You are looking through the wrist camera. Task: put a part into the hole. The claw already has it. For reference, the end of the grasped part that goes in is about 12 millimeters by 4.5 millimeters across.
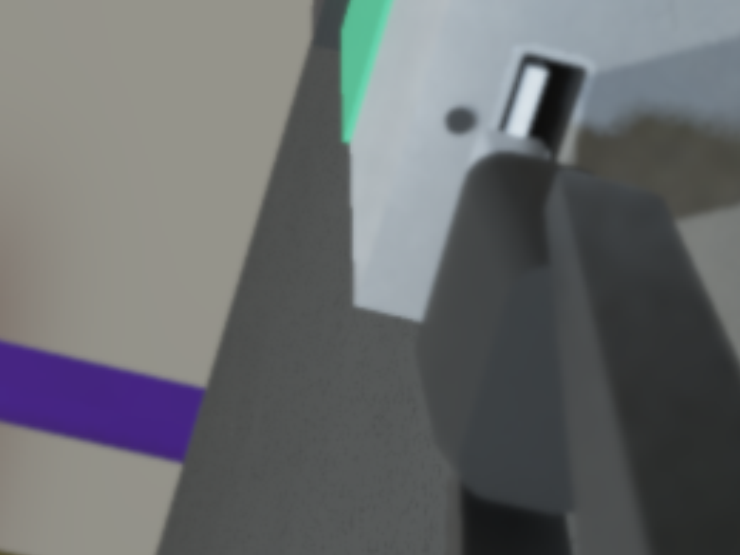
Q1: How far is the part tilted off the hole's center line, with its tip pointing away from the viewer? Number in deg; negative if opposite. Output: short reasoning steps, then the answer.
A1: If it were straight, the part would be seen about 26° from end-on
It's seen about 19° from end-on
Its rear end leans 26 - 19 = 7° toward the viewer, so its tip points away from the viewer
Answer: 7
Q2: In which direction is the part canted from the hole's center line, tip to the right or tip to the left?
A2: left
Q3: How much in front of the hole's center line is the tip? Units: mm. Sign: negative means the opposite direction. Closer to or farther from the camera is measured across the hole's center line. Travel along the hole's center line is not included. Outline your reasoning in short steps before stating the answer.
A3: Tip at [487, 215], hole at [529, 137]
Gap along the axis ≈ 6.4 mm
Pushed straight in, it lands at [480, 177]
Its miss has a component of 29.3 px away from the viewer
Scale that way ≈ 12.99 px/mm
Offset = 29.3 / 12.99 = 2.3 mm
Answer: -2.3
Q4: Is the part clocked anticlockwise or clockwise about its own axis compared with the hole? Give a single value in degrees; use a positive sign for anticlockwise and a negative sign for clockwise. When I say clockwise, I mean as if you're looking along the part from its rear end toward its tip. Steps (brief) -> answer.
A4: Across its tip, its midline runs from [455, 208] to [518, 223]
Matched to the hole, that would run from [455, 208] to [518, 223]
So it's rolled about 0°
Answer: 0
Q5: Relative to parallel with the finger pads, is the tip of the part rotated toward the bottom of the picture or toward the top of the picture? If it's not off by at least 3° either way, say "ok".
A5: down
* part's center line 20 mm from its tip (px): [526, 320]
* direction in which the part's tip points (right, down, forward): [-0.06, -0.25, 0.97]
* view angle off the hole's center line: 24°
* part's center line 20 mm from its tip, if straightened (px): [510, 361]
